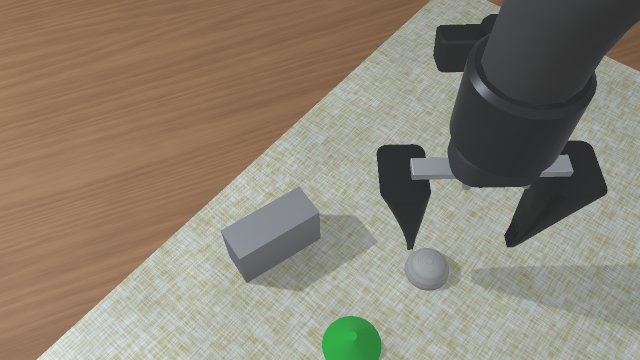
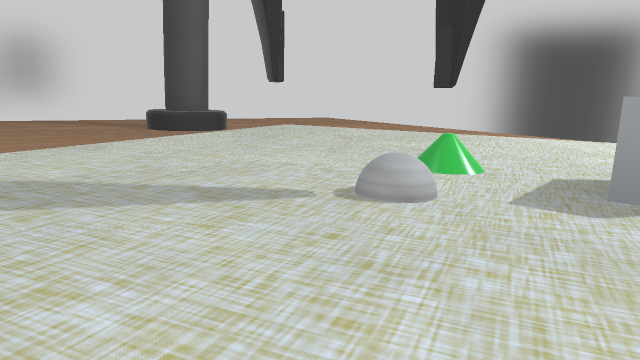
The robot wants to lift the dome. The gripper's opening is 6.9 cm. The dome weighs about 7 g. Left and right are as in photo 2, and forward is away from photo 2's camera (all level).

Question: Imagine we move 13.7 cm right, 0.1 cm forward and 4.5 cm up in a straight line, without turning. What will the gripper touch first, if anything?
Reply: Nothing
